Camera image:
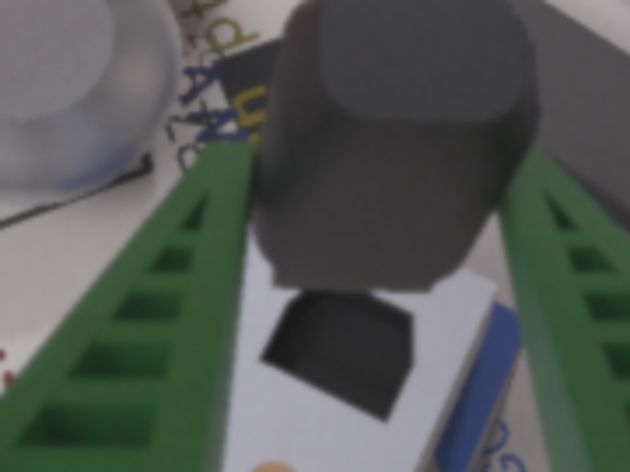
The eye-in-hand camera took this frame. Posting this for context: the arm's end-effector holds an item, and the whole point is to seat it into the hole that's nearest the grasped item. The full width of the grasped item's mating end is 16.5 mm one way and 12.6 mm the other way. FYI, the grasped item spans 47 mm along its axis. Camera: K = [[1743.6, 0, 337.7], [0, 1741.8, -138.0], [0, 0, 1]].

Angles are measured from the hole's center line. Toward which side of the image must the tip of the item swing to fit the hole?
Right
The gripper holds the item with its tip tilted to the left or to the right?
The tip is tilted to the left.
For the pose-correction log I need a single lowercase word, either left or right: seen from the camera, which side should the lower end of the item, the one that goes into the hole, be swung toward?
right
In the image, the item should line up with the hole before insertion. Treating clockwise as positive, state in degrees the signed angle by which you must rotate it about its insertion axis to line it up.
+26°
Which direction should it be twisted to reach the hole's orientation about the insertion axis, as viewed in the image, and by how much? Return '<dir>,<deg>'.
clockwise,26
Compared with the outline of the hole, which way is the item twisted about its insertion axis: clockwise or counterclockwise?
It's twisted counterclockwise.
